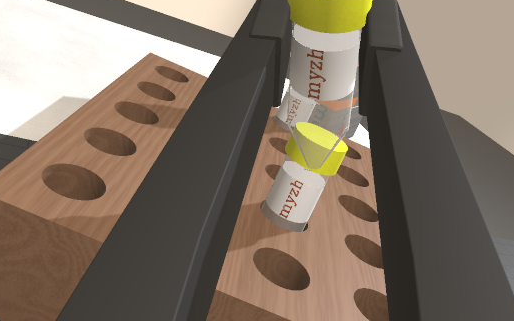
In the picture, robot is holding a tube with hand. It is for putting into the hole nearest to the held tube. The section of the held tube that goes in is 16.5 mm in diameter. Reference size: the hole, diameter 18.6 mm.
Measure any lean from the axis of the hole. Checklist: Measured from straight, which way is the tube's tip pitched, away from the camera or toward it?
The tip is pitched 25° away from the camera.

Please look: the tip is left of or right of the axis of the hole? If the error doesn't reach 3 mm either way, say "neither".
left

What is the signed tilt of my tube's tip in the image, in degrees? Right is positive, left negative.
15°

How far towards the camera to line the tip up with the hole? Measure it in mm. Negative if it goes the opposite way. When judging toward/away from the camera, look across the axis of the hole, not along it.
-7.6

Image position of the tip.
[314, 164]

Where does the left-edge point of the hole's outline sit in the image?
[254, 252]

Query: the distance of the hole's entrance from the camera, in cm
18.7 cm

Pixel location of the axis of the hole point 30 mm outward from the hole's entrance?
[324, 180]

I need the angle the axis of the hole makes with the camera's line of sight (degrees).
61 degrees

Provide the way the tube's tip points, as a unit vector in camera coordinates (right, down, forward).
[-0.06, 0.87, 0.48]

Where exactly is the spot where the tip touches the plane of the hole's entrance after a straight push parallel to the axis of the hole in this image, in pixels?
[261, 273]

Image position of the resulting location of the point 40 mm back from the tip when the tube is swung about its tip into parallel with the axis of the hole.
[376, 34]
